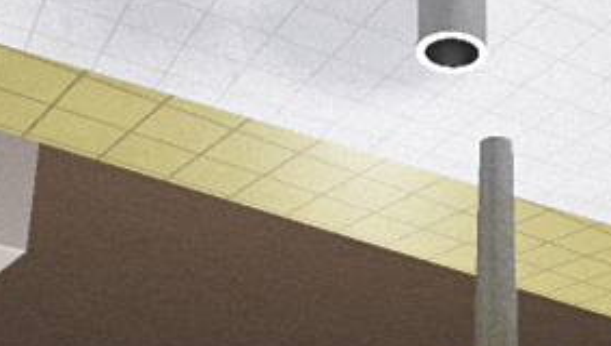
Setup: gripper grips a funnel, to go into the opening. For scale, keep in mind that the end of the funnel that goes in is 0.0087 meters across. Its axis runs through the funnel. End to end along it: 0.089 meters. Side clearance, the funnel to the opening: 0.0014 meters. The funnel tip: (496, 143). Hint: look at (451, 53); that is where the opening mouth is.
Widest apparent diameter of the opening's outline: 57 px
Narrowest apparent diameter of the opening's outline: 32 px
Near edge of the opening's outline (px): (451, 36)
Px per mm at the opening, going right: 4.9
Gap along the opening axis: 16.1 mm
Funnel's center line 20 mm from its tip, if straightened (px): (496, 234)
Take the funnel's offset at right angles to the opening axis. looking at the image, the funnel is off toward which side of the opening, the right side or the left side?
the right side
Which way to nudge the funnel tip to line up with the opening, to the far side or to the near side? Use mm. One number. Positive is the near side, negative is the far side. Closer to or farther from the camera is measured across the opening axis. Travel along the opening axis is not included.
+7.3
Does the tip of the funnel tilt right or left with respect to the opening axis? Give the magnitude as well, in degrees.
0°
